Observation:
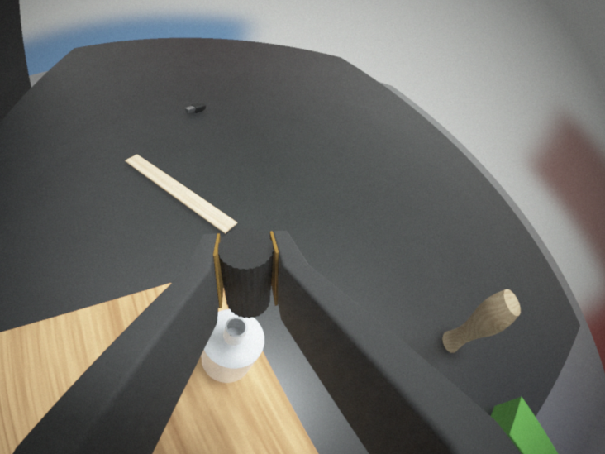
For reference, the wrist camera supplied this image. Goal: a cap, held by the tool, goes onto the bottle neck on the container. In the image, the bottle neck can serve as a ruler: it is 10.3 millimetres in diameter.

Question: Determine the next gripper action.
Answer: Swing the cap's back end 11° right and 2° towards the camera, pivoting on its leading end. Move the cap 0.0009 m left. Then guide it straight on.
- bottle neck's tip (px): [236, 326]
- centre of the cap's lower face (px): [248, 299]
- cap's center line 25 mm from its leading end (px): [245, 253]
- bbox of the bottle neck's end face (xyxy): [225, 316, 247, 337]
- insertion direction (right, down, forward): [-0.18, 0.60, 0.78]
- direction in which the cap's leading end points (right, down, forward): [0.00, 0.67, 0.74]
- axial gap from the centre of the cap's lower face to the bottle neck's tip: 0.0288 m
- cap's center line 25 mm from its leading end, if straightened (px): [261, 260]
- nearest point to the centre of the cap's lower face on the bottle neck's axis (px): [245, 298]
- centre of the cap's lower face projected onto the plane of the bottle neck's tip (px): [238, 327]
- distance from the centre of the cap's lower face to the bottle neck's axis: 0.0009 m
